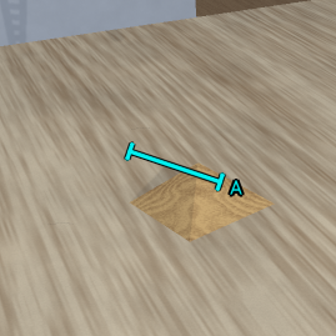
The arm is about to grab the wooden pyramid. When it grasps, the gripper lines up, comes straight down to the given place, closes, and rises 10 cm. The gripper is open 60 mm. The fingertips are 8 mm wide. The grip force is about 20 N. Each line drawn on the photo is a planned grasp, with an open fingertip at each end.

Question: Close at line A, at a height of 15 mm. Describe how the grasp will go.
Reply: It slips out of the fingers as they lift.
